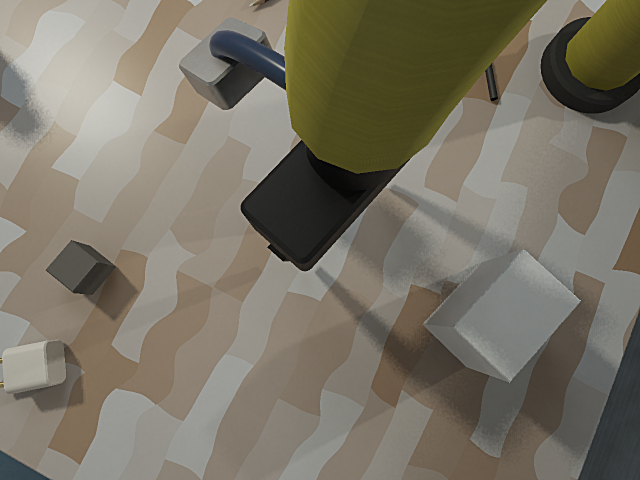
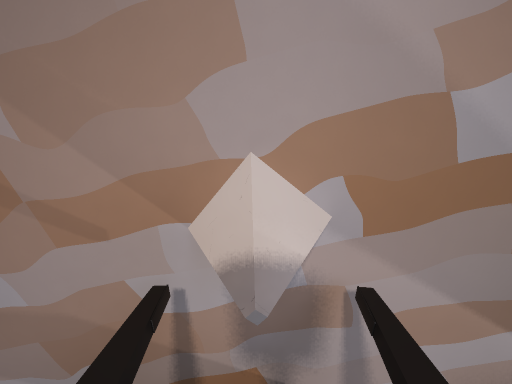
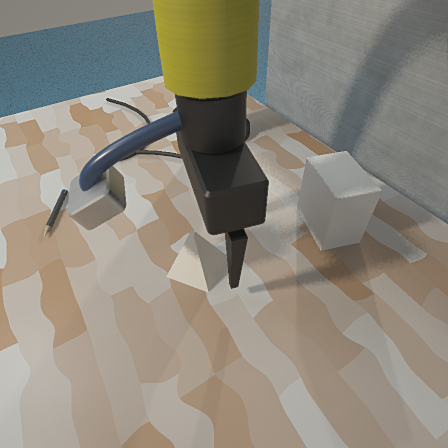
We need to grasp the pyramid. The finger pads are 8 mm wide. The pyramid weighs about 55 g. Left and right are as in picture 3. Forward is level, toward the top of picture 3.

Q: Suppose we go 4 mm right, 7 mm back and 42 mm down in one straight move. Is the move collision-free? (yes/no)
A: no
